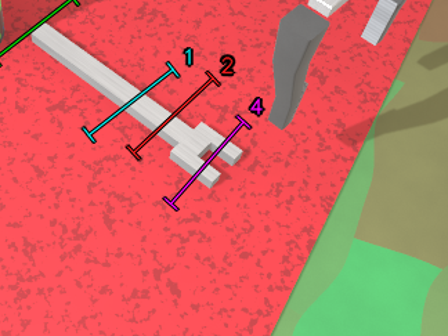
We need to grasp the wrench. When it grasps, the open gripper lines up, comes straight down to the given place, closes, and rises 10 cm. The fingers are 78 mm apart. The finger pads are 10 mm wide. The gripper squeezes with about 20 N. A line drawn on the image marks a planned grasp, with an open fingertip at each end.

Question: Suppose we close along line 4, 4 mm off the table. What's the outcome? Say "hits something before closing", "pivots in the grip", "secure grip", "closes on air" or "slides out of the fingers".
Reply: secure grip
